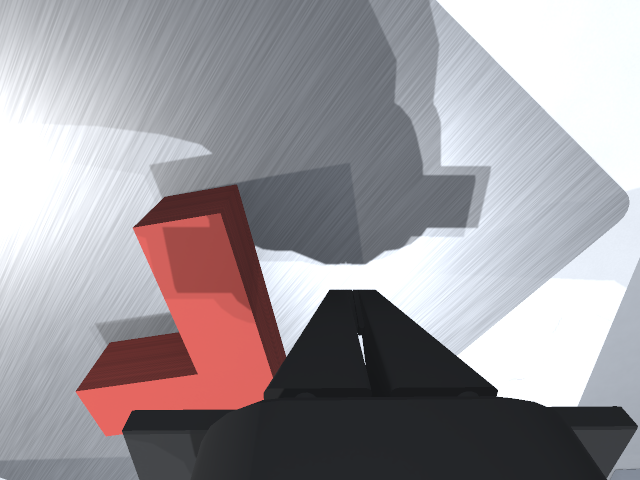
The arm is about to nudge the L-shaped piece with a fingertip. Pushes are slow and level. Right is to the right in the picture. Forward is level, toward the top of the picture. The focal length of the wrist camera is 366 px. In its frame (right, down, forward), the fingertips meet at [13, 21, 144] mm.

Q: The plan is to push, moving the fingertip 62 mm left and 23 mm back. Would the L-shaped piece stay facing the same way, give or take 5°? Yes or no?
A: Yes

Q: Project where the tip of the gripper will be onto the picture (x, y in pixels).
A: [201, 340]

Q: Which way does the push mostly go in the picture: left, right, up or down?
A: left

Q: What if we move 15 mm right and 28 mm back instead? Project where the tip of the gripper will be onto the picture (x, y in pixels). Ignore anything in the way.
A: [383, 346]
